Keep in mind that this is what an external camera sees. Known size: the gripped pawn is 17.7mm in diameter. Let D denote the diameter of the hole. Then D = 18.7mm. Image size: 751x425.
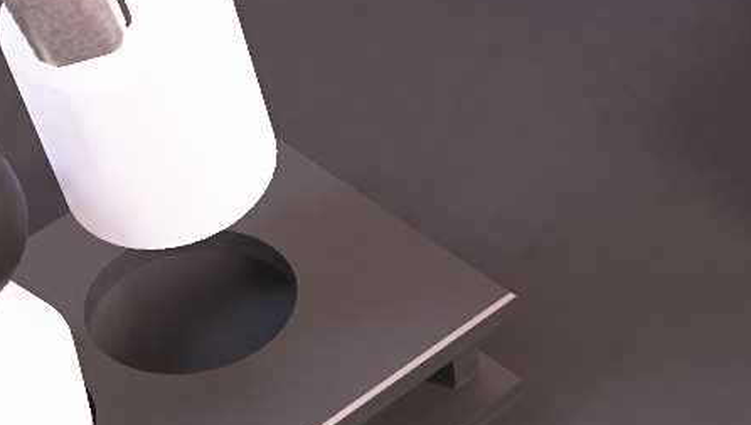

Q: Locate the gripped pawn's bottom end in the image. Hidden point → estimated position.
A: (172, 170)

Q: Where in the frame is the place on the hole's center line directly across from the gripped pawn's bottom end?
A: (164, 163)

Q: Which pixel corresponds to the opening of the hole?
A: (190, 299)

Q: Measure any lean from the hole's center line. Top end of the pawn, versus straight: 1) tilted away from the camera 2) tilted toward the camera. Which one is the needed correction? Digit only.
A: 1

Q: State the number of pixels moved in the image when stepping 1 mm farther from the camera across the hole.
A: 7.7

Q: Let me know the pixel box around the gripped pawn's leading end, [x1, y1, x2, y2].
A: [72, 96, 271, 248]

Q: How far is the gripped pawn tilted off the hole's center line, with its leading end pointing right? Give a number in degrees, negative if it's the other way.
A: +6

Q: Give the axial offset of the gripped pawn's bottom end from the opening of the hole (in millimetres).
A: 15

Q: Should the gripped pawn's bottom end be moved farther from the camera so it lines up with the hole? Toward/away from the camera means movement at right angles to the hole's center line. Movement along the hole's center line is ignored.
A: yes

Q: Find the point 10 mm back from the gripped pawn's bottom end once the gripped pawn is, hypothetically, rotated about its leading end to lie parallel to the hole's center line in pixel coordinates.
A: (153, 74)

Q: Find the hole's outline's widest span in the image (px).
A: 215

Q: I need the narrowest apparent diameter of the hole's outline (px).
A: 142

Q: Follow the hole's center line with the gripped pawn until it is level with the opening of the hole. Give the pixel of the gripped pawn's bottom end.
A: (198, 305)
